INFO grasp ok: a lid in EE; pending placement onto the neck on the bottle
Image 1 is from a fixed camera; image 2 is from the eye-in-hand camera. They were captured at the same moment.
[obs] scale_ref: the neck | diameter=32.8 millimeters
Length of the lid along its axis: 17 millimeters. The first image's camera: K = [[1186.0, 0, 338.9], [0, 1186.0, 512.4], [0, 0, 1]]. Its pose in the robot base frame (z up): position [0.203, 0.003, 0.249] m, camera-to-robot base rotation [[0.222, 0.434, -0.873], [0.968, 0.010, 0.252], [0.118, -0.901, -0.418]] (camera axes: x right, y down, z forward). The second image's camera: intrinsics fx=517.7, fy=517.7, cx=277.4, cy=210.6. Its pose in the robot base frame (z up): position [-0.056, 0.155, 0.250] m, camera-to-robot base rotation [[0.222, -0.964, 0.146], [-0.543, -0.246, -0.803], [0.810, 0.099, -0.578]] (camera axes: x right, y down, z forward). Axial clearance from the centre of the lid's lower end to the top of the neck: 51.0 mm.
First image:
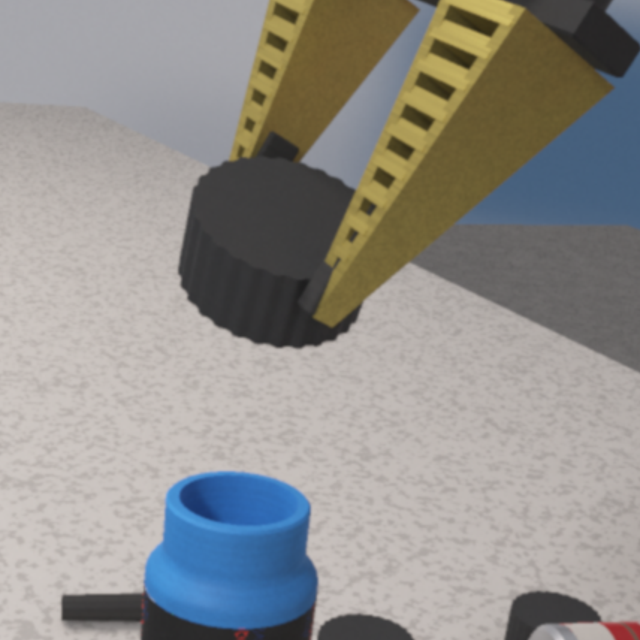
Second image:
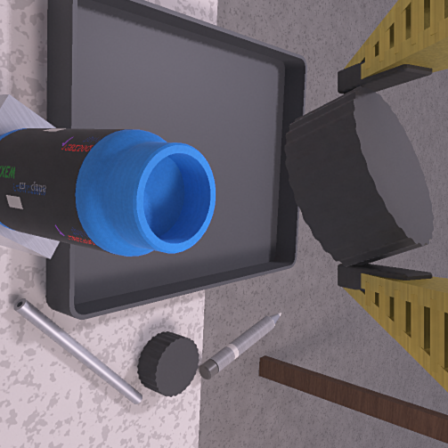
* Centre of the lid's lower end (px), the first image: (270, 284)
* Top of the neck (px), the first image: (239, 499)
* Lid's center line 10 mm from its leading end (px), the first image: (281, 244)
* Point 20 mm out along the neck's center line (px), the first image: (246, 416)
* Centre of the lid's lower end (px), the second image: (331, 191)
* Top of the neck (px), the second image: (179, 198)
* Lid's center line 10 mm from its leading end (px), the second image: (368, 175)
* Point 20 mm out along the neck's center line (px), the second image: (230, 204)
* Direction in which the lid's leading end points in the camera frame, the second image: [-0.80, 0.33, 0.50]
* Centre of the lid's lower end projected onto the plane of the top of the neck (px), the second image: (181, 177)
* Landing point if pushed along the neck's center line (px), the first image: (249, 511)

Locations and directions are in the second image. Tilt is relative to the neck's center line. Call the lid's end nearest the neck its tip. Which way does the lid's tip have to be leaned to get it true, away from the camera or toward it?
Away

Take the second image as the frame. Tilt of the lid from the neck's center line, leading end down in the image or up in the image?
Down

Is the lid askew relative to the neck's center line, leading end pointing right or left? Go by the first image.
Left

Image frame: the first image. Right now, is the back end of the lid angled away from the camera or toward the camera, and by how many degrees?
Toward the camera, 24.1 degrees
